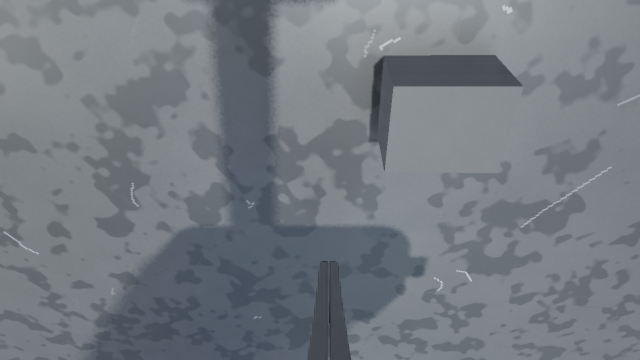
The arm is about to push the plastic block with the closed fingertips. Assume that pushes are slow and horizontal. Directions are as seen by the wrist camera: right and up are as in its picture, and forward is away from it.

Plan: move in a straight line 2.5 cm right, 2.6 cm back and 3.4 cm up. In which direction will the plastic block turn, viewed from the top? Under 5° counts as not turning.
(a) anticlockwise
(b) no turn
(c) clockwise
b
